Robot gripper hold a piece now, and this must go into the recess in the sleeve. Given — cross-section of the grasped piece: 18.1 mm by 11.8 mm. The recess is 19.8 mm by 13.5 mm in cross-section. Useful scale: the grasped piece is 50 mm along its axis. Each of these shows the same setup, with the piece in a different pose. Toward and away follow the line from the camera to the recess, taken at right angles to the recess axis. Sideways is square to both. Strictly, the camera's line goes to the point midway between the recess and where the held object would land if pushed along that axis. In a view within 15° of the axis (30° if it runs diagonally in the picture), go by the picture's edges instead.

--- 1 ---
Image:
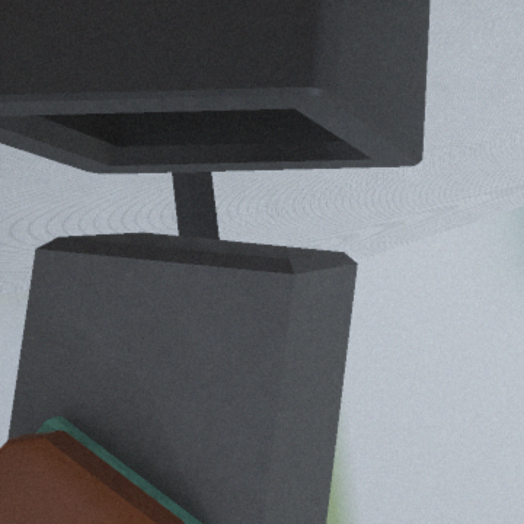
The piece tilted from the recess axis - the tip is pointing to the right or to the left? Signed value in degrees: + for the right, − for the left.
1.5
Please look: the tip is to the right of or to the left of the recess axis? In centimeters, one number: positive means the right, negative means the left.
0.20
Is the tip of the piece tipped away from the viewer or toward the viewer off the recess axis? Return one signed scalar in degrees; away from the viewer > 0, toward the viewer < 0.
-12.1
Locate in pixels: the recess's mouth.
(192, 140)
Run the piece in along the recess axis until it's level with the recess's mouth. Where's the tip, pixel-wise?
(221, 138)

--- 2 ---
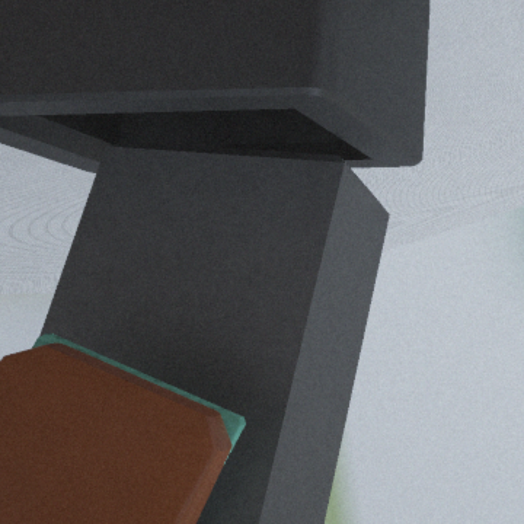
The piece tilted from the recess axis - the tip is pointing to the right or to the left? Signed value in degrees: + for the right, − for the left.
9.2
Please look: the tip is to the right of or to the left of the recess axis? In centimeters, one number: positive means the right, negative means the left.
0.50
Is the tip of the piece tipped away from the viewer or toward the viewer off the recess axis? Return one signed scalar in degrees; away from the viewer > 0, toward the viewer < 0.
6.4
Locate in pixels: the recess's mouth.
(192, 140)
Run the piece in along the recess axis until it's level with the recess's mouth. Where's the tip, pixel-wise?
(262, 150)

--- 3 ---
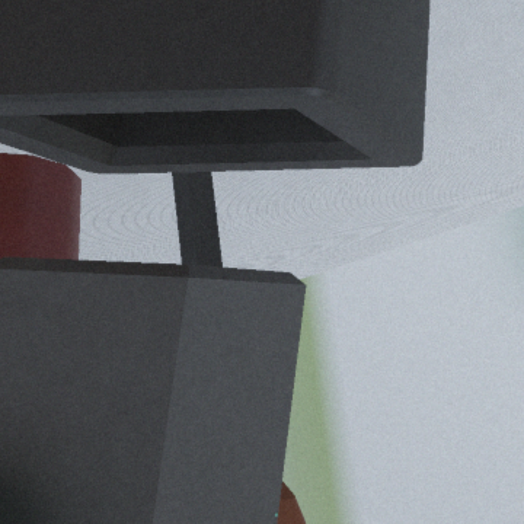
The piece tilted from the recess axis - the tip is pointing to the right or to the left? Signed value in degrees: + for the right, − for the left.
2.0
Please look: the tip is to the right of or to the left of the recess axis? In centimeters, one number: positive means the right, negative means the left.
-0.17
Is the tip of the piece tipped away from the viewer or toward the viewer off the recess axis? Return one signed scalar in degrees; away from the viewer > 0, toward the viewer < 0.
-5.1
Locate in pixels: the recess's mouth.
(192, 140)
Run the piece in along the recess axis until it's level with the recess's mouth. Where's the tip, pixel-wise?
(166, 139)

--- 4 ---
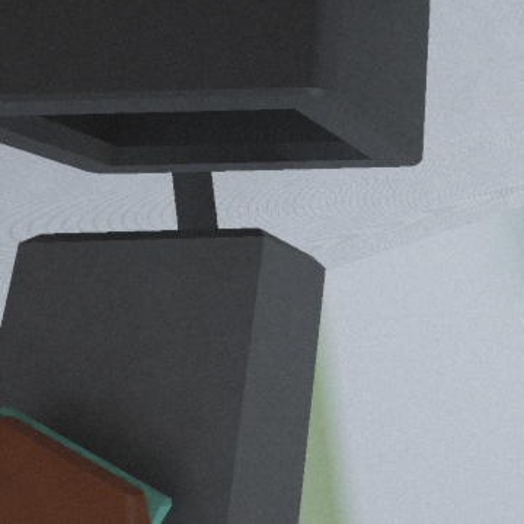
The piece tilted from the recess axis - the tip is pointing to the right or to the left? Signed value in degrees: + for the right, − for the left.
2.5
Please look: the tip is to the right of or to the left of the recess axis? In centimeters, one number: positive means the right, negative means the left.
0.03
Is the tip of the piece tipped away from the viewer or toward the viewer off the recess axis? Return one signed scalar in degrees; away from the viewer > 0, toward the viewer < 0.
4.7
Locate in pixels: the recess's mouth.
(192, 140)
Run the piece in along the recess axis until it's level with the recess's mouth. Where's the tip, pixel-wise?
(194, 152)
